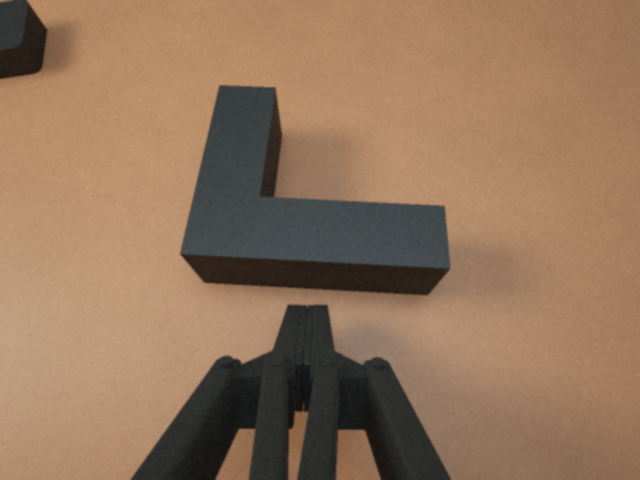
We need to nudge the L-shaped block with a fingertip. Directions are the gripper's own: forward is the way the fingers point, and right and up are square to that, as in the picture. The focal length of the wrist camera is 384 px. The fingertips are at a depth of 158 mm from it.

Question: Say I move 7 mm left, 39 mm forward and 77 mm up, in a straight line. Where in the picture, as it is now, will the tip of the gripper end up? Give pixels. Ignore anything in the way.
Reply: (294, 127)

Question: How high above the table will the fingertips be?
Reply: 38 mm

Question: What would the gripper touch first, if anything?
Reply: The L-shaped block

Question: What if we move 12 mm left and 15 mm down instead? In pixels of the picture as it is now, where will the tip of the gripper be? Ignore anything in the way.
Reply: (279, 355)

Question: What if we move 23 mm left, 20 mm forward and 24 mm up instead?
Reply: (258, 253)
